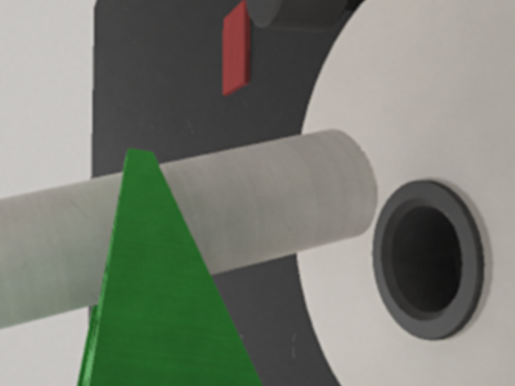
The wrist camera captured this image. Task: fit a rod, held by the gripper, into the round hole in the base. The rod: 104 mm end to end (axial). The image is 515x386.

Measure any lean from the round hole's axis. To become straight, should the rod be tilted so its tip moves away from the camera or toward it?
It should be tilted so its tip moves toward the camera.
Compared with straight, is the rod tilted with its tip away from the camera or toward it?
It's tilted with its tip away from the camera.
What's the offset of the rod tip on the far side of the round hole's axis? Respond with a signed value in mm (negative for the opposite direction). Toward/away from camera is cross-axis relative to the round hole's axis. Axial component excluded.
-5
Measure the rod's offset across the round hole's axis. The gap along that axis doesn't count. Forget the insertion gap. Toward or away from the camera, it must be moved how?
Away from the camera
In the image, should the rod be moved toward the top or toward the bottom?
Bottom
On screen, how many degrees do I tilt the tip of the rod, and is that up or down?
13.7°, down
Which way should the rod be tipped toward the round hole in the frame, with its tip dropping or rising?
dropping
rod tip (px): [345, 181]
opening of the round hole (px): [417, 258]
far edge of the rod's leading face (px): [320, 184]
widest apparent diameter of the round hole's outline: 108 px
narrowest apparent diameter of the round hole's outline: 70 px
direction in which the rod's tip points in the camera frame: [0.95, -0.20, 0.22]
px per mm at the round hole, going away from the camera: 2.5
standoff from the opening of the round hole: 23 mm
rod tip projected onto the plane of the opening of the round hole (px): [429, 184]
